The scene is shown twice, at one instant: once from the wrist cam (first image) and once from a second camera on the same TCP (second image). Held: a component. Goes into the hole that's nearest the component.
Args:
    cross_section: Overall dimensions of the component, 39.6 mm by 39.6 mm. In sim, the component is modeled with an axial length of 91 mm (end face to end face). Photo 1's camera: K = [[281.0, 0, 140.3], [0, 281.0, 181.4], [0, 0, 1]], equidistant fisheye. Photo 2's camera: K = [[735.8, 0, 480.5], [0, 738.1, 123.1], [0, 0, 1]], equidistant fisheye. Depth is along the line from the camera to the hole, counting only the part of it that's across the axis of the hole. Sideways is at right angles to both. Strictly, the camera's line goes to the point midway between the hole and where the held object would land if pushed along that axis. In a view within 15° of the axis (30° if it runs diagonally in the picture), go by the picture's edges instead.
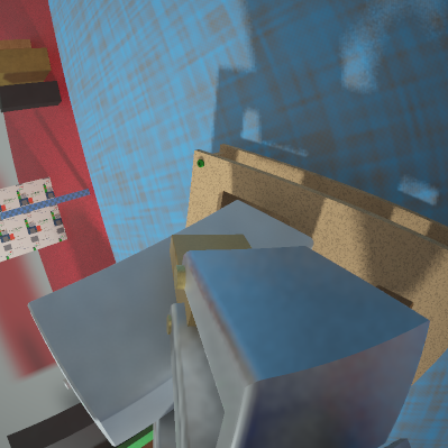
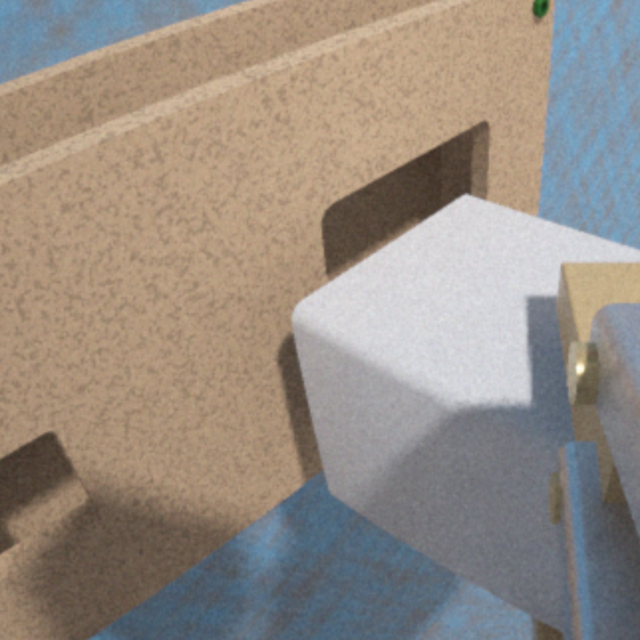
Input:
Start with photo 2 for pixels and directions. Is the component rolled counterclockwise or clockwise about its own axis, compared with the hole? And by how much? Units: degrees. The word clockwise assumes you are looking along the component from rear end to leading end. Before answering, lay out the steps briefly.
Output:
Across its leading end, its midline runs from [311, 412] to [469, 289]
Matched to the hole, that would run from [312, 415] to [469, 286]
So it's rolled about 2° clockwise
Final answer: Clockwise, 2°
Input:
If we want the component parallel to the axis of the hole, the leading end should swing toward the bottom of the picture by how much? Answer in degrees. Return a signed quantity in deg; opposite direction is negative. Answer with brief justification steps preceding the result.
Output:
Leading end at [397, 346]
30 mm back along its center line: [560, 423]
If it were straight, that would be at [553, 441]
The difference has a component of 19.5 px toward the top of the picture
At about 7.04 px/mm, that's 19.5 / 7.04 = 2.8 mm
Its rear end leans asin(2.8 / 30) = 5° that way, so its leading end points toward the bottom of the picture
Final answer: -5
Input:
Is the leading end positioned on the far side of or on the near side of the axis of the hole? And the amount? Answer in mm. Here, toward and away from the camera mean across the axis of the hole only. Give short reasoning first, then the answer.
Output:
Photo 2: leading end at [397, 346], hole at [416, 257]
Photo 1: leading end at [263, 254], hole at [244, 239]
Let g be the gap along the axis, d the offset away from photo 2's camera, and s the offset downward in photo 2
s ≈ 14.3 mm
In photo 2 it looks 4.3 mm out along the axis: 0.84 g + 0.54 d - 0.04 s = 4.3
In photo 1 it looks 10.1 mm across the axis (down is positive): -0.96 d + 0.29 s = 10.1
Solving: g = 9.8 mm, d = -6.2 mm
Final answer: Near side, 6.2 mm
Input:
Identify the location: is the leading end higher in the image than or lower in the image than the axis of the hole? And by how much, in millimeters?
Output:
Lower, 14.3 mm
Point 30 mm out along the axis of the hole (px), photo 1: [207, 265]
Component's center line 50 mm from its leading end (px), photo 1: [179, 319]
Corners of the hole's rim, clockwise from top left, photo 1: [219, 189], [291, 220], [267, 288], [208, 253]
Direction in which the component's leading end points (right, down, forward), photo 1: [0.80, -0.29, 0.52]
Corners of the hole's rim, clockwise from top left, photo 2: [319, 210], [490, 116], [483, 289], [342, 397]
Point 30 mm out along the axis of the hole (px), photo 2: [559, 334]
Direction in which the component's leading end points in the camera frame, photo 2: [-0.81, -0.21, 0.54]
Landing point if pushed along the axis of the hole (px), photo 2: [355, 318]
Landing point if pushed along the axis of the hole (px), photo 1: [272, 245]
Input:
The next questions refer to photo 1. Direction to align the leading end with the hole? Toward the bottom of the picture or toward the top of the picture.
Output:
Up
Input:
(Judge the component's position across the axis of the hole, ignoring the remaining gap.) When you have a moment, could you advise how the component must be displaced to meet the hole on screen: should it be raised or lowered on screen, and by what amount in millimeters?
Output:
Raised, 10.8 mm
